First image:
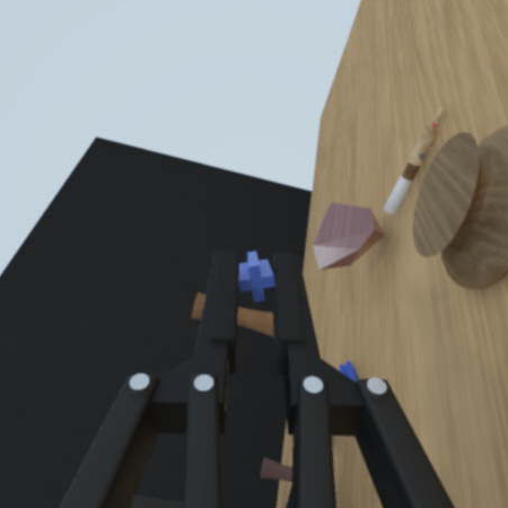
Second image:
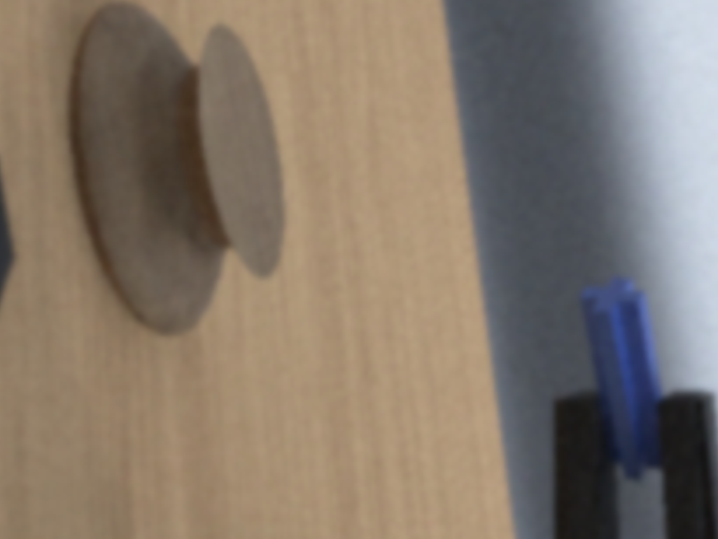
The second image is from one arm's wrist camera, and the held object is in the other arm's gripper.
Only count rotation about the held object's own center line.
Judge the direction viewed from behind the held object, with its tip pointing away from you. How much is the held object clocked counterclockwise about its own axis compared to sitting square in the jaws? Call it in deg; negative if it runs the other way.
+10
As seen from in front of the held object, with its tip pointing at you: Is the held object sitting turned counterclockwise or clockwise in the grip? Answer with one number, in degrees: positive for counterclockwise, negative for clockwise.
-10
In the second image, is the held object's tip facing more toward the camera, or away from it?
Toward
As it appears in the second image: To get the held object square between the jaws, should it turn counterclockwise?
Yes
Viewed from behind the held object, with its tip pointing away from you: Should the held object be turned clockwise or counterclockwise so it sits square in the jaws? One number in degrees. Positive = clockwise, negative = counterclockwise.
+10
